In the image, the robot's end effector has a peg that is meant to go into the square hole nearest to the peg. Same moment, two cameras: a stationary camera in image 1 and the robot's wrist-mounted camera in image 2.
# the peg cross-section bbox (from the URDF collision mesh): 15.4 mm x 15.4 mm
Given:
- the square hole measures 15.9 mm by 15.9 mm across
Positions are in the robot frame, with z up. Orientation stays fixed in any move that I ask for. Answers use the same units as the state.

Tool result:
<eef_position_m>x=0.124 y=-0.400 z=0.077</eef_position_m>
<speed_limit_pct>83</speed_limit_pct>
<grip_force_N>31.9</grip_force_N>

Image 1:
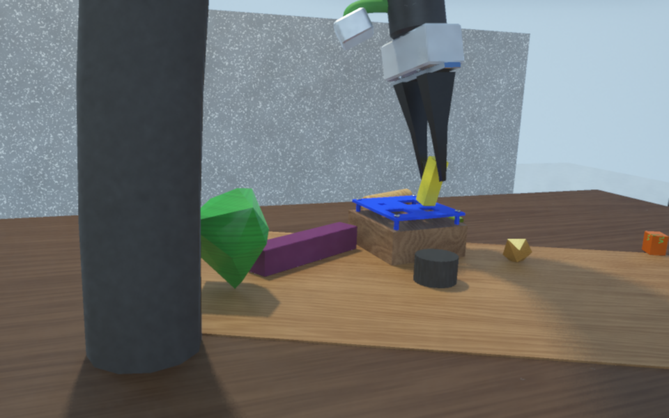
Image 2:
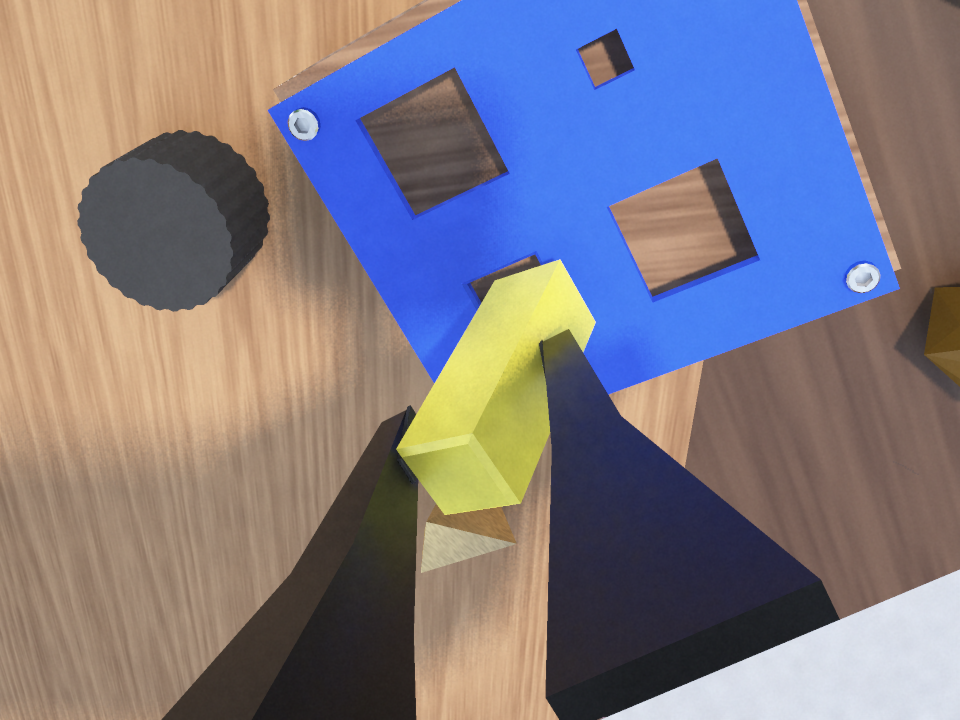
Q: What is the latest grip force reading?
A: 31.9 N
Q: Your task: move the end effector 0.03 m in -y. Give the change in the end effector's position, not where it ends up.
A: x=0.000 y=-0.030 z=0.000
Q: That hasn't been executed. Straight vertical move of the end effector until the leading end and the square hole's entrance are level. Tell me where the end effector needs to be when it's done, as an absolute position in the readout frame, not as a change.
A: x=0.124 y=-0.400 z=0.072
